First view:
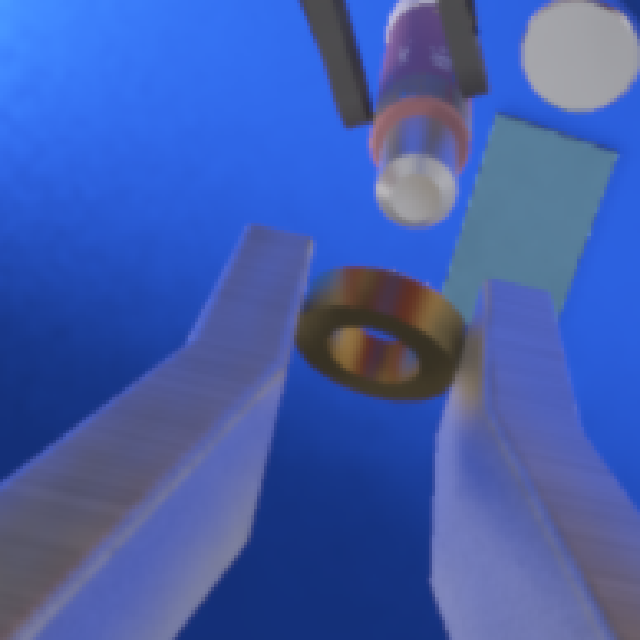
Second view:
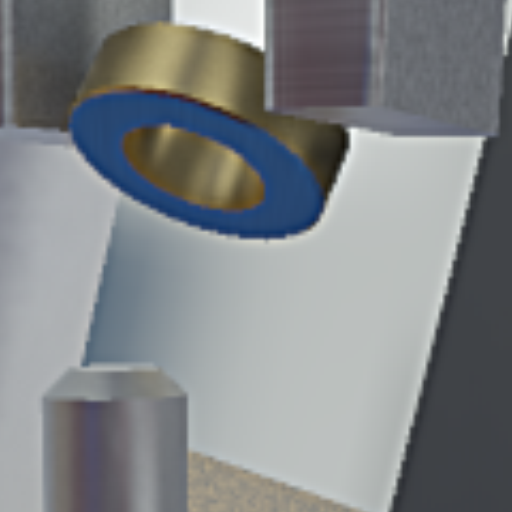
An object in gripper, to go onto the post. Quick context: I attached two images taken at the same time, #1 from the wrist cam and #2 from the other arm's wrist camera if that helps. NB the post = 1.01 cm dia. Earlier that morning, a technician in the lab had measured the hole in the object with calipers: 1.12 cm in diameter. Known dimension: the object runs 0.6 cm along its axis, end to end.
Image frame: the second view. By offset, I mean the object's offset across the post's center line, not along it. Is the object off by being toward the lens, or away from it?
Away from the lens, 7.9 mm.

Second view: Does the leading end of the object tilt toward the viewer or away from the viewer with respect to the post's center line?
toward

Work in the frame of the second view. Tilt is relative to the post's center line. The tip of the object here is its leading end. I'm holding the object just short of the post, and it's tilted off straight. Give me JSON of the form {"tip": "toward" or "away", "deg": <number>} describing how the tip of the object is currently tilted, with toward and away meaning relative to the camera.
{"tip": "toward", "deg": 24}

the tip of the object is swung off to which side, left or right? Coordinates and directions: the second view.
left

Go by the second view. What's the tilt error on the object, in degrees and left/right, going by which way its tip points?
22° left

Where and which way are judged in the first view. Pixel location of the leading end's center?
(386, 315)

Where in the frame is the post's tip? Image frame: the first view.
(415, 197)

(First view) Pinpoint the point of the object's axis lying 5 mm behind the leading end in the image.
(375, 349)

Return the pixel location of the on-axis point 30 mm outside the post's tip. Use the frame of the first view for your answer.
(405, 307)

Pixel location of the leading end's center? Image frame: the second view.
(192, 169)

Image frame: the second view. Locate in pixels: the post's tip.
(114, 367)

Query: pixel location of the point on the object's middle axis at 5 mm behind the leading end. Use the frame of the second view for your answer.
(217, 114)

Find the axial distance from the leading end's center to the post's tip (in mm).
14.2 mm

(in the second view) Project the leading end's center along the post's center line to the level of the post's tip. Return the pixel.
(193, 360)

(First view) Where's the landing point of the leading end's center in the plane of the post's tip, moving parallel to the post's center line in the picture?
(392, 264)

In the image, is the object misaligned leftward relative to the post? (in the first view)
Yes

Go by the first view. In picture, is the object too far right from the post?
No
